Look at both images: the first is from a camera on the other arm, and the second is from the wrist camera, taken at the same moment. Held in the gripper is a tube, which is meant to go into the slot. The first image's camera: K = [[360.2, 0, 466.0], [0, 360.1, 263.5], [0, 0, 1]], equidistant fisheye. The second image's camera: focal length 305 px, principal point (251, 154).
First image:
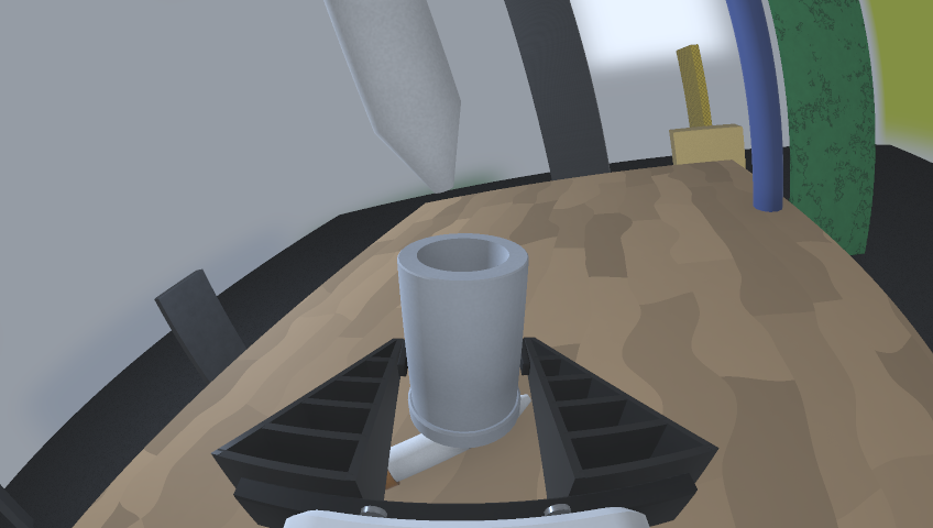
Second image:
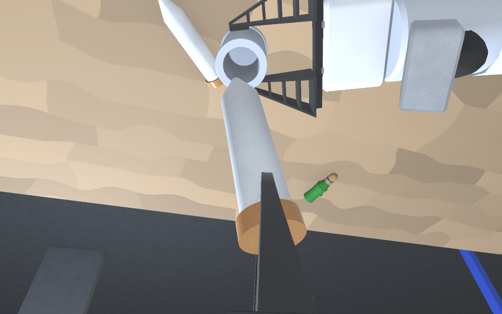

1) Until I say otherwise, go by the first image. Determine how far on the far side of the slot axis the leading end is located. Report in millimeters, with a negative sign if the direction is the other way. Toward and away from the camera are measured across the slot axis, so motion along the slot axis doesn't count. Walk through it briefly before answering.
The first image: leading end at (443, 188), slot at (462, 253)
The second image: leading end at (235, 81), slot at (241, 65)
Let g be the gap along the axis, d the offset away from the first image's camera, and s the offset to the right in the first image
s ≈ -5.1 mm
In the first image it looks 17.7 mm out along the axis: 0.93 g + 0.36 d + 0.01 s = 17.7
In the second image it looks -1.9 mm across the axis (right is positive): -0.95 d - 0.31 s = -1.9
Solving: g = 17.7 mm, d = 3.7 mm
Final answer: 3.7

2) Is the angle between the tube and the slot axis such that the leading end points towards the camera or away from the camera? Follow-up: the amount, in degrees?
Away, 8°

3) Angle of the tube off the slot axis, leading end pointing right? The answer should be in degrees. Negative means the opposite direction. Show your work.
Leading end at (443, 188)
50 mm back along its center line: (379, 13)
If it were straight, that would be at (441, 8)
The difference has a component of 59.0 px left
At about 3.94 px/mm, that's 59.0 / 3.94 = 15.0 mm
Its rear end leans asin(15.0 / 50) = 17° that way, so its leading end points right
Final answer: 17
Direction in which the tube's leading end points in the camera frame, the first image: [0.30, 0.81, 0.51]
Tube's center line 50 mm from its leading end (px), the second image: (247, 131)
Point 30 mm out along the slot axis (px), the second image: (239, 78)
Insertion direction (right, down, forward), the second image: [0.01, -0.51, 0.86]
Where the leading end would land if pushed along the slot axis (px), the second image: (237, 73)
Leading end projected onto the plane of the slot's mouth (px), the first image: (444, 248)

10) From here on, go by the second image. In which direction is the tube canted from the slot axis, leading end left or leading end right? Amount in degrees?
Left, 13°

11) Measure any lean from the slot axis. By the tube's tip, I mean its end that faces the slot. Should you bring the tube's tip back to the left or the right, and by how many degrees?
The right, 13°
